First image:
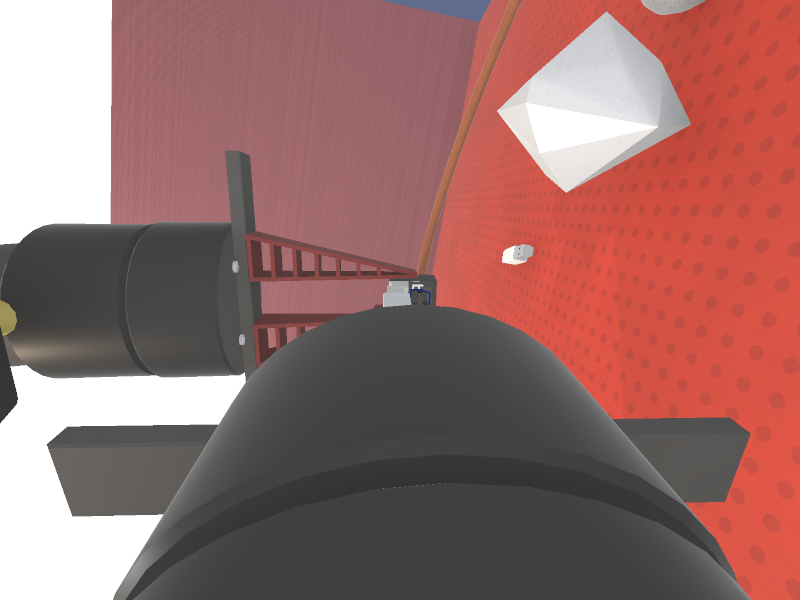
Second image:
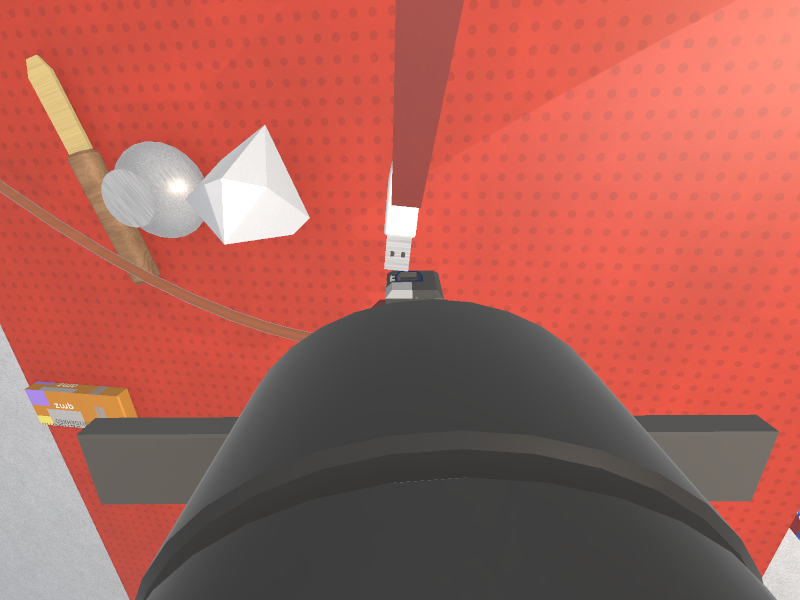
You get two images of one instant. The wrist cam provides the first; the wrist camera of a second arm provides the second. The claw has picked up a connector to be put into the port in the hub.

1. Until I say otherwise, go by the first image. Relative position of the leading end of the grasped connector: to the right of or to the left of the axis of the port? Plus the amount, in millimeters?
11 mm left

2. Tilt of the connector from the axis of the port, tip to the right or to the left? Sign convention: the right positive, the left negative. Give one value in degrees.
-2.7

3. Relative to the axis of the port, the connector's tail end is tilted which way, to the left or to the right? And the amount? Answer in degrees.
2.7° right

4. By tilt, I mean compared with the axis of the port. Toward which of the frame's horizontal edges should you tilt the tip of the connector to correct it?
Toward the bottom edge

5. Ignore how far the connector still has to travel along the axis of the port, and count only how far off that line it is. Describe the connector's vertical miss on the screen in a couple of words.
Too far up

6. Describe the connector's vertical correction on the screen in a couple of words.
Move it down
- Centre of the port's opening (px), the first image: (420, 300)
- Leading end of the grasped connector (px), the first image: (395, 294)
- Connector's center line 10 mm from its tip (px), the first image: (396, 302)
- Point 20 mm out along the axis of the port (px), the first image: (422, 311)
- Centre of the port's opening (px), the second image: (408, 276)
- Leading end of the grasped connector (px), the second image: (396, 267)
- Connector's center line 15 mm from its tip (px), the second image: (400, 223)
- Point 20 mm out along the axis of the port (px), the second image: (409, 224)
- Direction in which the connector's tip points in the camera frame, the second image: [-0.10, 0.91, 0.41]
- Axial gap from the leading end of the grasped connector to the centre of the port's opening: 8 mm
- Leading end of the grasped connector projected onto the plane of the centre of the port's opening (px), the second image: (396, 289)
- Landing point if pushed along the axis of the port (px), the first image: (395, 290)
